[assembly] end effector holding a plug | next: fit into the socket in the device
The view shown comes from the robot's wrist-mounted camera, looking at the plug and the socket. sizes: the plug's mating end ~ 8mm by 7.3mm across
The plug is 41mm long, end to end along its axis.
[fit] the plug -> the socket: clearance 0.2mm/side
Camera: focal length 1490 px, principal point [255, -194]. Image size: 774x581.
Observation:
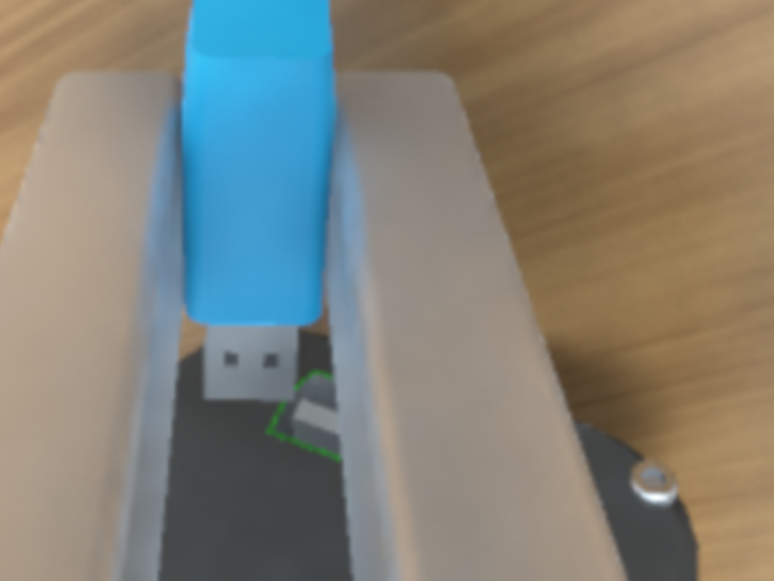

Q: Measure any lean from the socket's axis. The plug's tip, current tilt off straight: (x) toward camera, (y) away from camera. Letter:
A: y

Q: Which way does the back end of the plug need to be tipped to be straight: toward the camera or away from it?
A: The back end needs to be tipped away from the camera.

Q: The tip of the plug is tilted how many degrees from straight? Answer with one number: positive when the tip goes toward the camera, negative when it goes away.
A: -2°

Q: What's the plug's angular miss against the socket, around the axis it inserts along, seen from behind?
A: 25 degrees counterclockwise

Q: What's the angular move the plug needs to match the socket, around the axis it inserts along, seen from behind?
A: 25 degrees clockwise

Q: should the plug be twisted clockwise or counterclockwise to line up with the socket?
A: clockwise

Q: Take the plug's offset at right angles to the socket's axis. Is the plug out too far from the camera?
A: No

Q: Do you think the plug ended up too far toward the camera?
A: Yes

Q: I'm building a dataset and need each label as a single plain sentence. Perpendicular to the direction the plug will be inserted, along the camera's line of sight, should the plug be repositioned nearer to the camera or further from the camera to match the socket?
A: It should be repositioned further from the camera.

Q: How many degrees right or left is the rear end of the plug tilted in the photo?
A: 4° right.

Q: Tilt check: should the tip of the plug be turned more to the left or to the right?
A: right

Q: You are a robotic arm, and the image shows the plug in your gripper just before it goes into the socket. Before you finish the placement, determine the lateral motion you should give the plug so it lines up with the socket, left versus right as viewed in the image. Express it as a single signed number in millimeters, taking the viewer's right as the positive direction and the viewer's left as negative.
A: +7 mm

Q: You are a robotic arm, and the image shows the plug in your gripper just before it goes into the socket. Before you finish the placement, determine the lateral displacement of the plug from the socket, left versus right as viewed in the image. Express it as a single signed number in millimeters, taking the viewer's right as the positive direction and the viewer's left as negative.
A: -7 mm

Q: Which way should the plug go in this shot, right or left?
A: It should go right.
